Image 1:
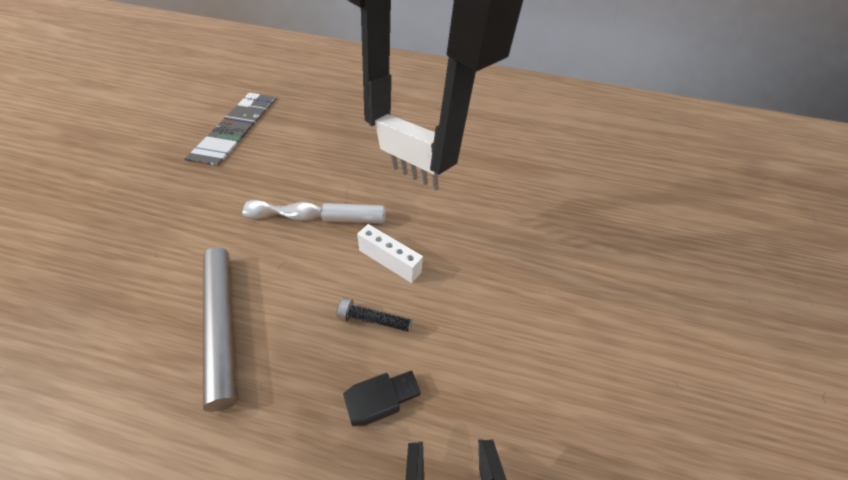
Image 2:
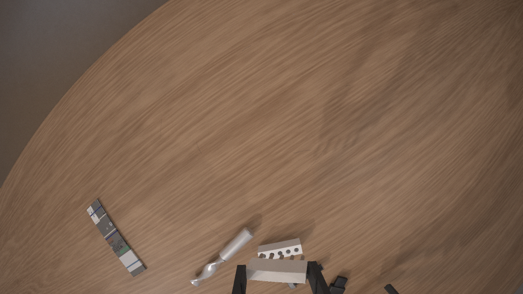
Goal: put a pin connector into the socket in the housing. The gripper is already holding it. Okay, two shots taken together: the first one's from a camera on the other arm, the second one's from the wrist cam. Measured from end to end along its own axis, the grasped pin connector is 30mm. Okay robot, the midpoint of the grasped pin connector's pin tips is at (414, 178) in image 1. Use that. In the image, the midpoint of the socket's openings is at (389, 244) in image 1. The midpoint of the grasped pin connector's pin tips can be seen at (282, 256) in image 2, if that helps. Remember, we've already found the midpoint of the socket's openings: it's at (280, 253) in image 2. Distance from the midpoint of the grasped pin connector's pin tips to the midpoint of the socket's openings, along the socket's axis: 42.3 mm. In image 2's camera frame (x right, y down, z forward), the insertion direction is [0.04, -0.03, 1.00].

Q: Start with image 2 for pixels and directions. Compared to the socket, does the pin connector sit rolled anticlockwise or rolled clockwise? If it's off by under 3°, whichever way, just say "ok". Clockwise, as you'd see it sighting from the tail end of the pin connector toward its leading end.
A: Clockwise
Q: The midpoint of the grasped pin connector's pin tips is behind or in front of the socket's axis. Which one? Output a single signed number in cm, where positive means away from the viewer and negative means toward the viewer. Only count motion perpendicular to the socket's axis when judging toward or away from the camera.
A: -1.87
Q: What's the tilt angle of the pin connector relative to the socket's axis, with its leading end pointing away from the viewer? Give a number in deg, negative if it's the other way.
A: -1.5
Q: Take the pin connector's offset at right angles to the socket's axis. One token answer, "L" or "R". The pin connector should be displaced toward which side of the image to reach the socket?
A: L
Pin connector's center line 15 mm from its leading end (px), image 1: (411, 154)
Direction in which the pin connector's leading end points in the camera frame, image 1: [0.10, 0.72, 0.68]
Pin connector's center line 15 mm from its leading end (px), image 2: (278, 265)
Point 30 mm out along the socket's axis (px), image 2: (281, 268)
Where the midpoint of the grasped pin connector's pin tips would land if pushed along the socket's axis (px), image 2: (280, 235)
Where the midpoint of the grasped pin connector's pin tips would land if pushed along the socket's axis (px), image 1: (412, 230)
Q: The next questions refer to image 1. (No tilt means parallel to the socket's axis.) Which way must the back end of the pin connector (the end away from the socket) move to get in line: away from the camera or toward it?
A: Toward it
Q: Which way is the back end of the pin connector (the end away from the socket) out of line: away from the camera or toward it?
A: Away from the camera
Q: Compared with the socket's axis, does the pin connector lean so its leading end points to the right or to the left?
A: Right
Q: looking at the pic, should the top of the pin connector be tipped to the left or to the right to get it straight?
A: right
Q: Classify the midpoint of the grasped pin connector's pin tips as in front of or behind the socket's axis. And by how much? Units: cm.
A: Behind, 1.23 cm
